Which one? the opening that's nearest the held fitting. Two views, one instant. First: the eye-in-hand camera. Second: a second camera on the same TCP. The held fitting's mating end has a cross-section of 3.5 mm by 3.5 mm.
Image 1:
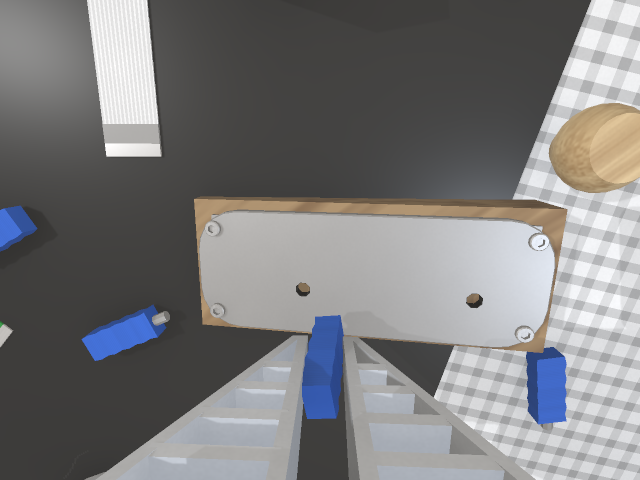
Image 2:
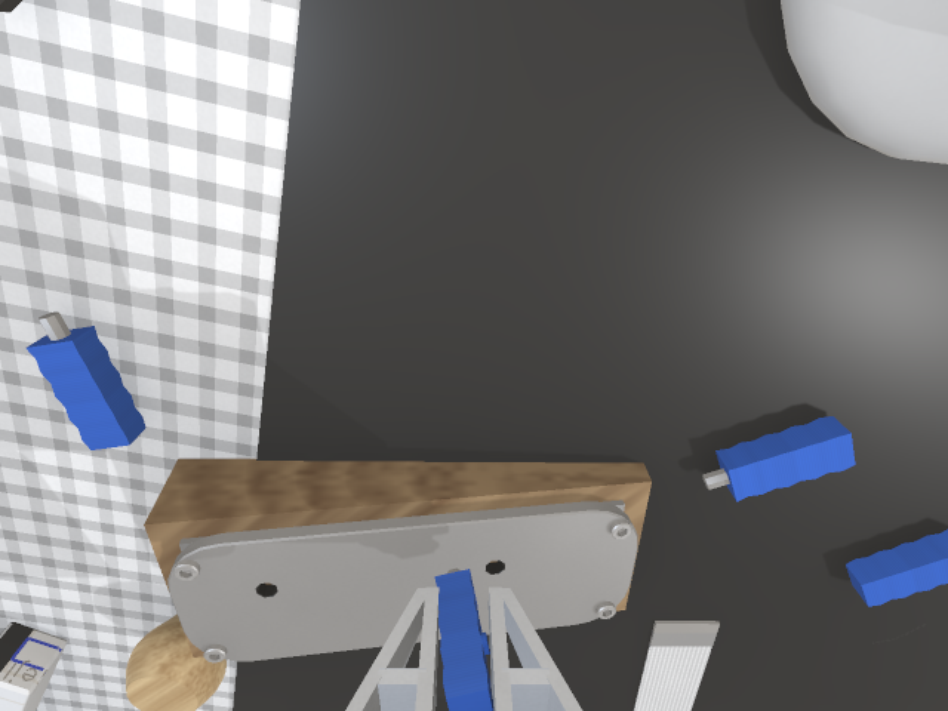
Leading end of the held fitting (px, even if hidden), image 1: (332, 321)
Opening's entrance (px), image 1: (303, 289)
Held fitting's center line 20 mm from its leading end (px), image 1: (323, 369)
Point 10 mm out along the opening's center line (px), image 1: (296, 302)
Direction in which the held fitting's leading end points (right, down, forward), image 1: [0.15, -0.37, 0.92]
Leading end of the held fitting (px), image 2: (454, 575)
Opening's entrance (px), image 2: (495, 567)
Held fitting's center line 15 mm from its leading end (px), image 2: (462, 634)
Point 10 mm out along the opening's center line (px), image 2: (503, 606)
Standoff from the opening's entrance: 6.6 mm
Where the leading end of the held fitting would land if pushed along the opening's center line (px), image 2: (451, 550)
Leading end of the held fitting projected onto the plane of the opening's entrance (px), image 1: (334, 311)

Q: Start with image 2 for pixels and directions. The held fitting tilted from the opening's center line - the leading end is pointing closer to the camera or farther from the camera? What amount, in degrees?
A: 8° farther

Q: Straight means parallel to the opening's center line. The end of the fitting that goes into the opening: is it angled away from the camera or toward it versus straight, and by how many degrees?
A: Away from the camera, 8°

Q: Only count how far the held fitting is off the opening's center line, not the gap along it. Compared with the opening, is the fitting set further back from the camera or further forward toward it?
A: Further forward

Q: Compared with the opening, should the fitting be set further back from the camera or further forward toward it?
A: Further back

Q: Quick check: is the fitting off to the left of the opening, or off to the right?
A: It's off to the left.

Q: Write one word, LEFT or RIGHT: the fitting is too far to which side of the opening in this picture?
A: LEFT

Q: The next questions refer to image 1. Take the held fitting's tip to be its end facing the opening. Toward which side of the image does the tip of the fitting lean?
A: Left

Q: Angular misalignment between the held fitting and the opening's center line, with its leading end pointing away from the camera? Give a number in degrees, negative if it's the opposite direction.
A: -8

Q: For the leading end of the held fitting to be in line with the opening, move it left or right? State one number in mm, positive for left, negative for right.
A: 11.3
